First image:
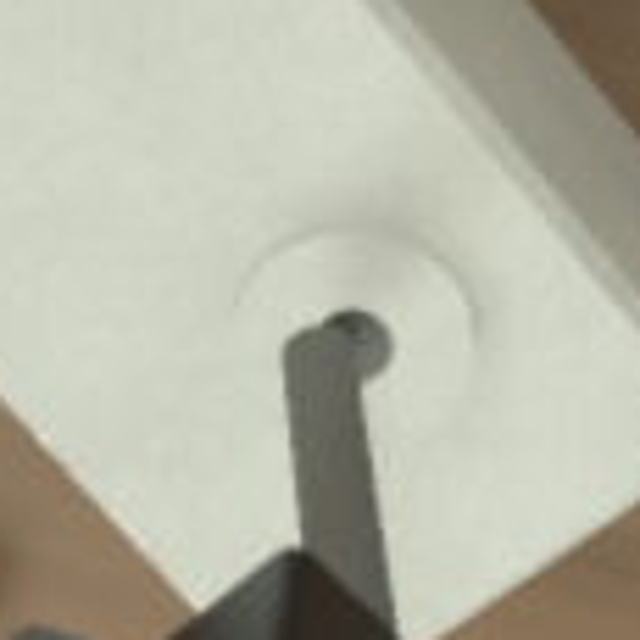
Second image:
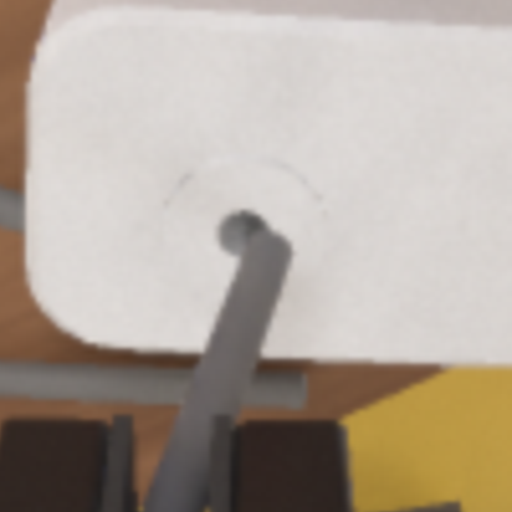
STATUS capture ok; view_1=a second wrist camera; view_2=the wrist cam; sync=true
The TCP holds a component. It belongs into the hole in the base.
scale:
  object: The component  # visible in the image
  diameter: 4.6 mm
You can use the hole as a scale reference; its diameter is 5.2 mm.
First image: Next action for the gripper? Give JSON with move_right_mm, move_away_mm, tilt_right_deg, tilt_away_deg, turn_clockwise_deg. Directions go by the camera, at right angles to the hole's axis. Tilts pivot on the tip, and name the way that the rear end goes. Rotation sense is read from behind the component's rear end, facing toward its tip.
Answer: {"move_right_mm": 2.1, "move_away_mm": 1.3, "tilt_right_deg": -9, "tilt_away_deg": -6, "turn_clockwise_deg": 0}
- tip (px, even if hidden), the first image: (317, 351)
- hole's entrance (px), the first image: (352, 346)
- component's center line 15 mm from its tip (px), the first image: (337, 504)
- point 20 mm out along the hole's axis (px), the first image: (330, 515)
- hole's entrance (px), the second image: (244, 234)
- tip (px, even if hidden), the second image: (270, 249)
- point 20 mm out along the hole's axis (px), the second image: (242, 344)
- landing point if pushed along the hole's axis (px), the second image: (269, 231)
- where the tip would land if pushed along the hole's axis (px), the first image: (322, 324)
